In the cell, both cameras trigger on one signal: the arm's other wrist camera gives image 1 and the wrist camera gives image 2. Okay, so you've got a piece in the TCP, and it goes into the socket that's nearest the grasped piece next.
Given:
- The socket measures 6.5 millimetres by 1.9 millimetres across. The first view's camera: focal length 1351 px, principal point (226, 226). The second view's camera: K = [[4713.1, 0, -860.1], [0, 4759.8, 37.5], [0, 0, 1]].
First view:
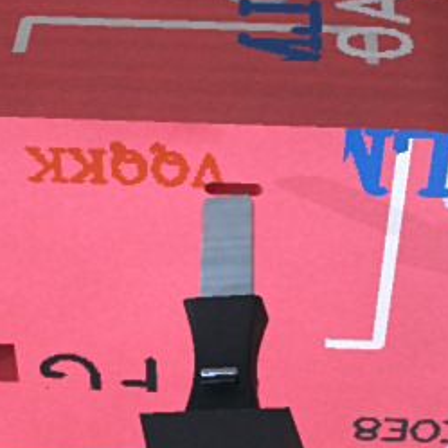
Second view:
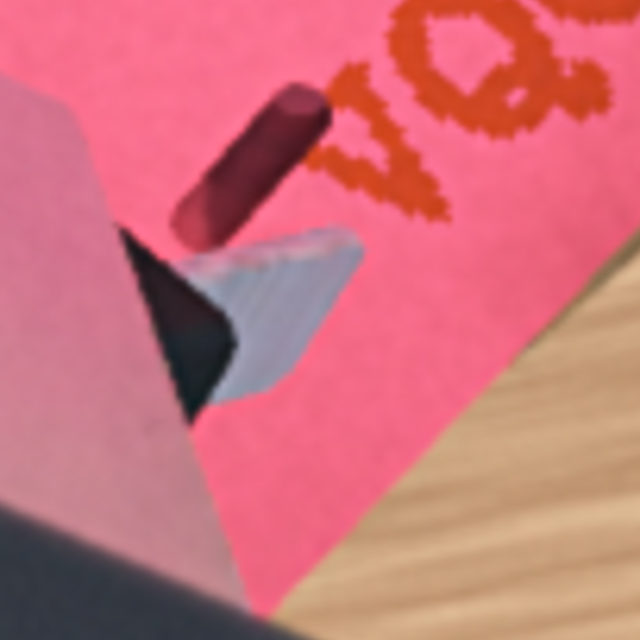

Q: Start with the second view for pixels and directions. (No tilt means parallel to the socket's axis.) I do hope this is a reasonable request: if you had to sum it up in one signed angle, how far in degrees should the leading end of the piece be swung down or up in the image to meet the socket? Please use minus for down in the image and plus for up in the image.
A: +9.8°
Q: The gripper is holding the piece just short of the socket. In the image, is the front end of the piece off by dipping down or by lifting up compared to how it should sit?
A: down
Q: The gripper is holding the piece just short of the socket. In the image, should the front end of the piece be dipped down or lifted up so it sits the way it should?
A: up
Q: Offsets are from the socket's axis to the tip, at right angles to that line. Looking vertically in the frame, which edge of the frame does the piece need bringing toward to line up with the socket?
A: The top edge
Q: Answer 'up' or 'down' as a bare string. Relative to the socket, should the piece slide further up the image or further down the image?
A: up
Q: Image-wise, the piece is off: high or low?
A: Low
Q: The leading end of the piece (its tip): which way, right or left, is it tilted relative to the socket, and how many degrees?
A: Right, 17.8°
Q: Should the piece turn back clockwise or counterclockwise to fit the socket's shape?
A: clockwise
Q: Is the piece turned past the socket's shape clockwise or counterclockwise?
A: counterclockwise
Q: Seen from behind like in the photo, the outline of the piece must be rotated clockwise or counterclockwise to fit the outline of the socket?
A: clockwise
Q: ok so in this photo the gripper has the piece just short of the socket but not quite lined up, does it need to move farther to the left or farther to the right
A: farther to the left
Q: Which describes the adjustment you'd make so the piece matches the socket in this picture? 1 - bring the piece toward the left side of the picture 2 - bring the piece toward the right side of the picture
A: 1
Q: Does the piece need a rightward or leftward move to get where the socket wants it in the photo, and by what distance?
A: Leftward, 3.2 mm
